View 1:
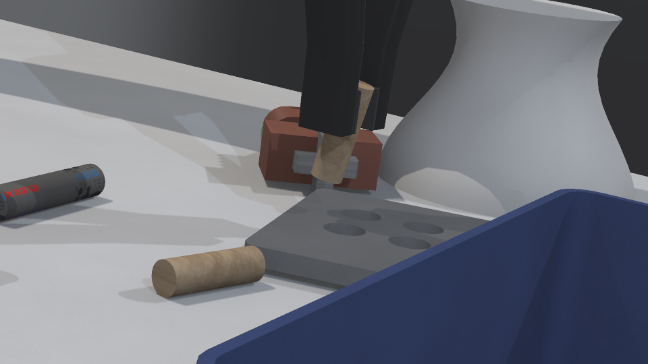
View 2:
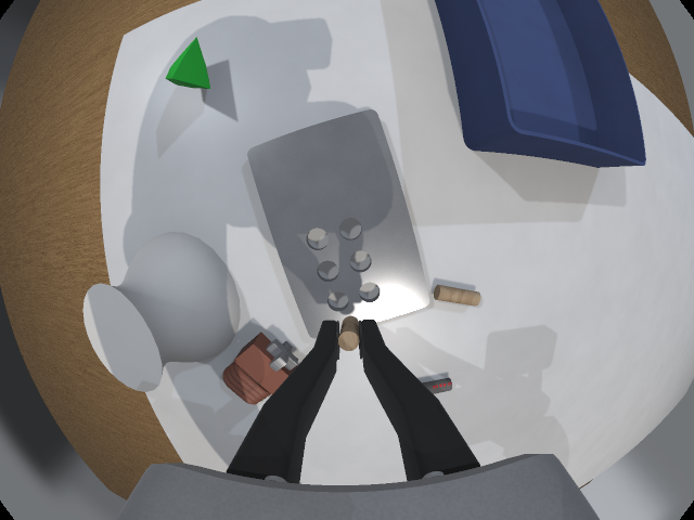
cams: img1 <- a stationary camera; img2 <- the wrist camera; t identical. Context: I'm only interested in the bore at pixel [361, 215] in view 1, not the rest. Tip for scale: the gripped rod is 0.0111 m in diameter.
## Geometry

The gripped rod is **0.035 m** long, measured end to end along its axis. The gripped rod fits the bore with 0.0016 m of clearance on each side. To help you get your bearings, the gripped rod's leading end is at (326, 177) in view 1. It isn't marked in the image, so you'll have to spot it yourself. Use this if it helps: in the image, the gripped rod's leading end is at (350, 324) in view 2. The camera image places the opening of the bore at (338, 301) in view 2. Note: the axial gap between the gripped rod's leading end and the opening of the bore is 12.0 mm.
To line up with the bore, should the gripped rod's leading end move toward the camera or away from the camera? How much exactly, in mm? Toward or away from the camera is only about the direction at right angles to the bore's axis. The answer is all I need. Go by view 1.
1.6 mm away
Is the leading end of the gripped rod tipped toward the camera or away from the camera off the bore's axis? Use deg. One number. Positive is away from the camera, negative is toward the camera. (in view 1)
3
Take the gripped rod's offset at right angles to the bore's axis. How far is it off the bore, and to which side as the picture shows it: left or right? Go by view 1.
13.8 mm to the left
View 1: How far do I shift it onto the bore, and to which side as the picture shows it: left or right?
13.8 mm to the right
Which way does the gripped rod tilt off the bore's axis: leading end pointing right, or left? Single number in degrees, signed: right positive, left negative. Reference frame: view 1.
-11
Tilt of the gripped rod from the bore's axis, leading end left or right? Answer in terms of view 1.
Left
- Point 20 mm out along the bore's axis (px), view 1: (369, 159)
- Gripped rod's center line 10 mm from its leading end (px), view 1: (335, 150)
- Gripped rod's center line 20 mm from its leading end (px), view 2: (349, 333)
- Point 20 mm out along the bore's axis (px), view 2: (337, 313)
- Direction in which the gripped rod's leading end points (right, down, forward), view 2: [0.04, -0.02, 1.00]
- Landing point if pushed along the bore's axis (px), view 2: (350, 316)
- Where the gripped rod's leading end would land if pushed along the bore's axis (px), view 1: (321, 210)
